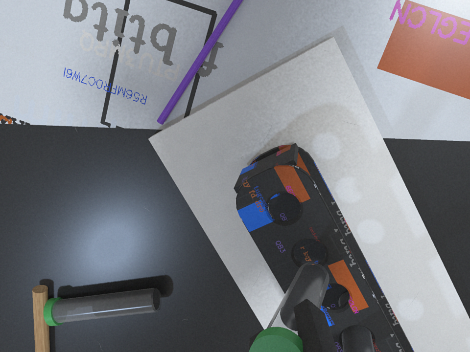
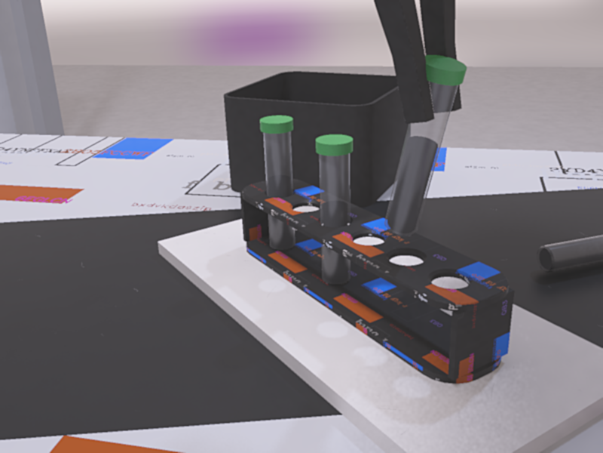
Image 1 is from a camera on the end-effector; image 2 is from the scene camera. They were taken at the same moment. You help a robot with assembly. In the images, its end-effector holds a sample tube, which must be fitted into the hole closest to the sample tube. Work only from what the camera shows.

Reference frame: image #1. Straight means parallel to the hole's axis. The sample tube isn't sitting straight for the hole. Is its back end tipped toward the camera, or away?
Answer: Toward
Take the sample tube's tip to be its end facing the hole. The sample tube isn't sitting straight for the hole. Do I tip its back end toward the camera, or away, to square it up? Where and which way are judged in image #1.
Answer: Away
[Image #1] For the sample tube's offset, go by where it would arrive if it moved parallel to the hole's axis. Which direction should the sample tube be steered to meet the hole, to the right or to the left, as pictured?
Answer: It should be steered to the left.
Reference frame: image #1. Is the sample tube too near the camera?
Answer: No
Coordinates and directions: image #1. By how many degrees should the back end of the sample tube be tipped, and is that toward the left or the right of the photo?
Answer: 8.8°, toward the right.
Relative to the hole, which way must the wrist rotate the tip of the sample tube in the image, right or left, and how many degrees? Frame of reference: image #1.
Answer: Left, 8.8 degrees
